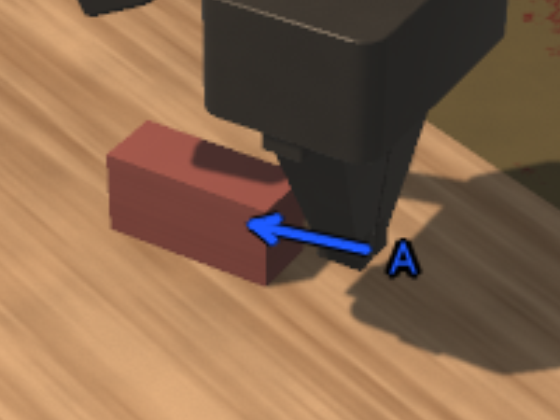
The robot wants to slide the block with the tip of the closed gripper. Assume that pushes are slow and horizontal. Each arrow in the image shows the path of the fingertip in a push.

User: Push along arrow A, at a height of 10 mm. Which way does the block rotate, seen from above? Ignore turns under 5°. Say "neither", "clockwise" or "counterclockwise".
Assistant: neither
